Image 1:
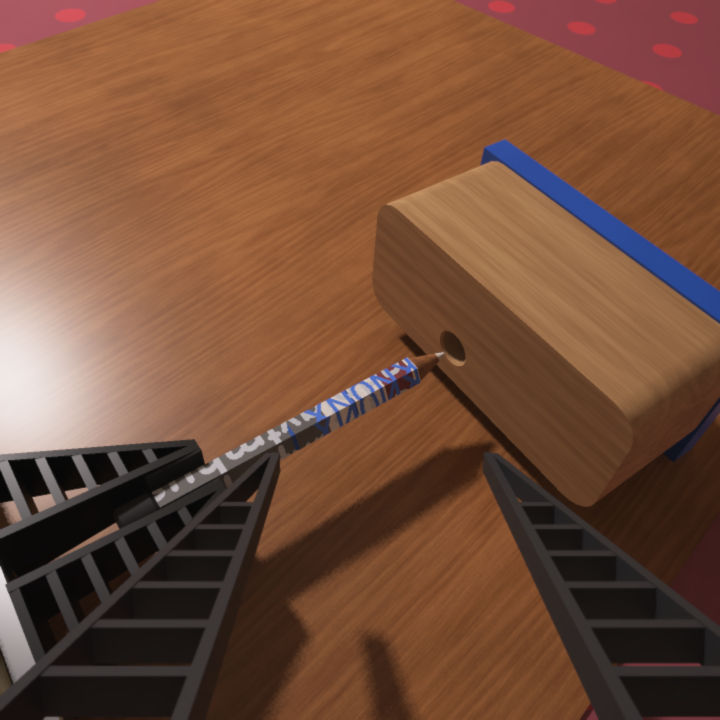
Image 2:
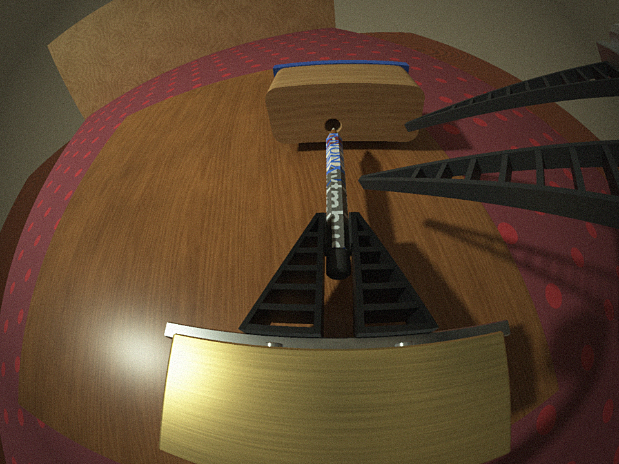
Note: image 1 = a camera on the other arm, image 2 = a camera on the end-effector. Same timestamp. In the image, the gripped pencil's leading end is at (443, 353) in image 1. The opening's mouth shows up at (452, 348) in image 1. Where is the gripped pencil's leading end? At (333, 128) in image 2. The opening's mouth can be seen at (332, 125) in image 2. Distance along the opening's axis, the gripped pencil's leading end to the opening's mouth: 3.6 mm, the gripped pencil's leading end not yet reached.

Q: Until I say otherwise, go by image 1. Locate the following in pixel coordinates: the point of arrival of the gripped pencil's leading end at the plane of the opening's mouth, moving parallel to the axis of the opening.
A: (453, 348)
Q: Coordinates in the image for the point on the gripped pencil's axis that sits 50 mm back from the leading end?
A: (298, 432)
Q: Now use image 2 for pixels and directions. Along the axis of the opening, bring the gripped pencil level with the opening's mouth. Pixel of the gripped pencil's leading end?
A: (333, 125)
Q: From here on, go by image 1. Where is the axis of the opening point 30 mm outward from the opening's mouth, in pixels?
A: (370, 392)
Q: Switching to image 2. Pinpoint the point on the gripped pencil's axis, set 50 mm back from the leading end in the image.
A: (336, 181)
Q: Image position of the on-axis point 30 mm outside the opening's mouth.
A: (334, 153)
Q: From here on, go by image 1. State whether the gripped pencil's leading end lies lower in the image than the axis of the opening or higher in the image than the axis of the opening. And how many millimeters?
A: lower, 0.2 mm
